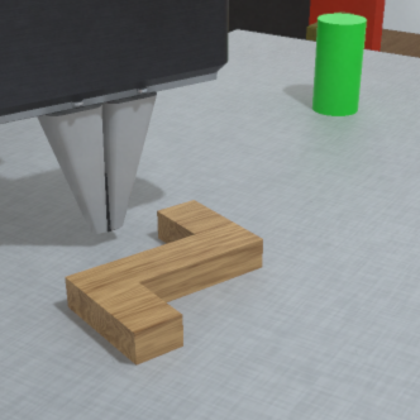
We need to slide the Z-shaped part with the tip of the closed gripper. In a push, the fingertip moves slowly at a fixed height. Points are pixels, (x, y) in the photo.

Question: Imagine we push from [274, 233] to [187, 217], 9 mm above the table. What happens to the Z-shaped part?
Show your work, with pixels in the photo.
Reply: In the photo, it goes mostly left.
The center of mass is at [168, 271].
The push's line passes above the center of mass.
Pushing left, above the center of mass, turns it counterclockwise.
Answer: It slides, and turns counterclockwise by about 20° (seen from above).
